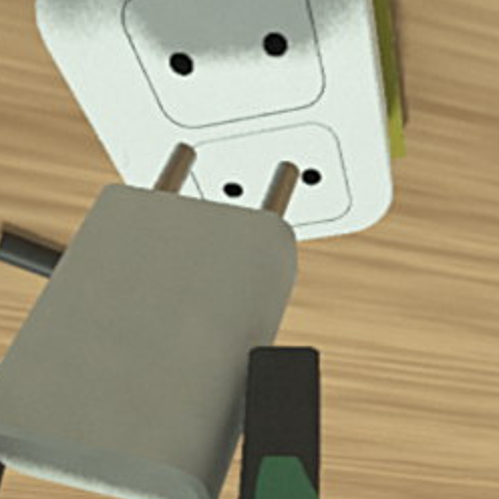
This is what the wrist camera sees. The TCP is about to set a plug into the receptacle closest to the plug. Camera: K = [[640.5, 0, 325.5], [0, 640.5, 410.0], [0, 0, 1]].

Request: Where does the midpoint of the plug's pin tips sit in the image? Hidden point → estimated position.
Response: (237, 159)

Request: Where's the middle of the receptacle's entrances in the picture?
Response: (227, 54)

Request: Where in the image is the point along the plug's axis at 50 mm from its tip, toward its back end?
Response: (126, 399)

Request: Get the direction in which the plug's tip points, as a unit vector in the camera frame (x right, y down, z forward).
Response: [0.25, -0.85, 0.46]

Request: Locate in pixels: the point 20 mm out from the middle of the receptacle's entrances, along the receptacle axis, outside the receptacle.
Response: (219, 119)

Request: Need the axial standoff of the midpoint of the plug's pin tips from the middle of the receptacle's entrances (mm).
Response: 26.7 mm

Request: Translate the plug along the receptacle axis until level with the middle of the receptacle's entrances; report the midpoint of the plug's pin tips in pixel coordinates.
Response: (246, 70)

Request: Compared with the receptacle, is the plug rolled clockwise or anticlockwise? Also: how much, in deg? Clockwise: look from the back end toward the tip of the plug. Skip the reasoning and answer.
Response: Clockwise, 12 degrees

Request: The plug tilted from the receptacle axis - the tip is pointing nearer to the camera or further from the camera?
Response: Nearer

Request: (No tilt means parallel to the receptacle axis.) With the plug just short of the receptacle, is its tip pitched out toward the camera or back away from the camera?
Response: Out toward the camera

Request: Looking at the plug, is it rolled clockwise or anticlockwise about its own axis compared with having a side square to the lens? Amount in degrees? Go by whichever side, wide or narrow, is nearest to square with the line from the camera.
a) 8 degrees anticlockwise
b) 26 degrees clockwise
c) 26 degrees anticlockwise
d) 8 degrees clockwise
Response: c

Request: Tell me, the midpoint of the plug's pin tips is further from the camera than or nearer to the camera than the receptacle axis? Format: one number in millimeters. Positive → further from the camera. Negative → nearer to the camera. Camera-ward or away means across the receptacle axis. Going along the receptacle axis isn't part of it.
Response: +2.3

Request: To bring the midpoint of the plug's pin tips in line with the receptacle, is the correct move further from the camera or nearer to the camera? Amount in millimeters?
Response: Nearer, 2.3 mm

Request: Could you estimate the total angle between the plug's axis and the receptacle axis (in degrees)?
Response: 15 degrees
